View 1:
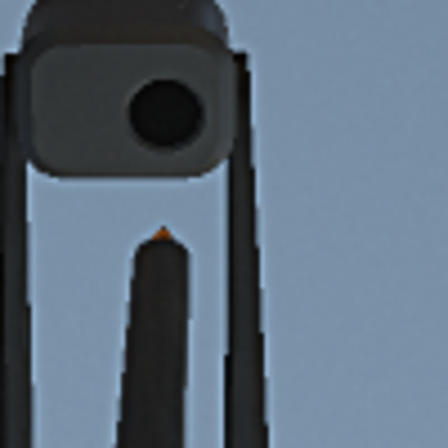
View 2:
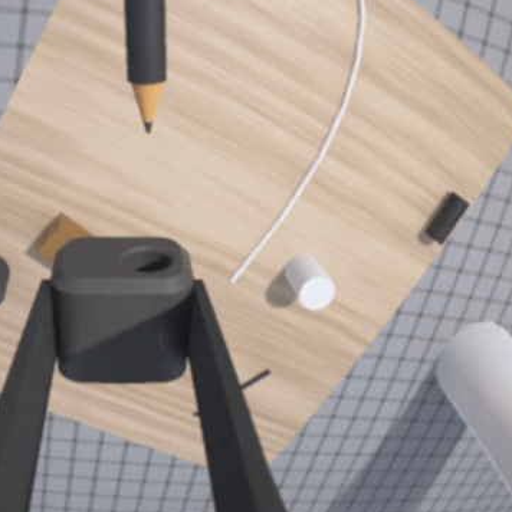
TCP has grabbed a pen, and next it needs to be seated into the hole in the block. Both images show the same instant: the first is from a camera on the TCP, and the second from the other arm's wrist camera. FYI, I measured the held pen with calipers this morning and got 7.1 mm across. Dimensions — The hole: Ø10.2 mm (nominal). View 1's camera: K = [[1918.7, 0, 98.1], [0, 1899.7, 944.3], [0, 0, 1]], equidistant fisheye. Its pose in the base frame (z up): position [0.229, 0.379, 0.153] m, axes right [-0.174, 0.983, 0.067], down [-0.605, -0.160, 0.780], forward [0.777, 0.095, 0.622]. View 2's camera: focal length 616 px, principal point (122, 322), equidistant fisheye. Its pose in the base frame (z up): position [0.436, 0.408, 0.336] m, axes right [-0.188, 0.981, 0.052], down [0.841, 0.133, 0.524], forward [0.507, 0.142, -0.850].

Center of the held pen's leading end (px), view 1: (163, 228)
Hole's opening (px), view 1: (164, 114)
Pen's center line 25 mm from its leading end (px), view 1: (158, 313)
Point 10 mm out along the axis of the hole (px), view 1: (165, 135)
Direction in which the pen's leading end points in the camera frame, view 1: [0.05, -0.71, 0.70]
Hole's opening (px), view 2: (147, 258)
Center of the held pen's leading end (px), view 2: (148, 133)
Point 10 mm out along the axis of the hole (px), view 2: (148, 216)
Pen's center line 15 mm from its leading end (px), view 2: (146, 54)
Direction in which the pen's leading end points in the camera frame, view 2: [0.04, 0.79, 0.62]
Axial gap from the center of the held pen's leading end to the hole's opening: 30 mm
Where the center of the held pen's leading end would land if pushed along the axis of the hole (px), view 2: (145, 273)
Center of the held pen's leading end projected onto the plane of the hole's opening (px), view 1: (160, 156)

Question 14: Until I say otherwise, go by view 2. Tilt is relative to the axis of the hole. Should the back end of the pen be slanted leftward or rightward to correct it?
It should be slanted rightward.

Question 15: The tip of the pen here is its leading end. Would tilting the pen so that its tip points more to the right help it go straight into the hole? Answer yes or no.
no

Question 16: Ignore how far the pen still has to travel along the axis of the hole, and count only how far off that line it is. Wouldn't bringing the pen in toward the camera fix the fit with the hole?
No

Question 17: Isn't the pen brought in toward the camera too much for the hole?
Yes

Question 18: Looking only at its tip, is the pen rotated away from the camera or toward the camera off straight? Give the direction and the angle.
Away from the camera, 3°

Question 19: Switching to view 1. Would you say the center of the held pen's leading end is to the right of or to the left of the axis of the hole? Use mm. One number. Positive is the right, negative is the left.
-1
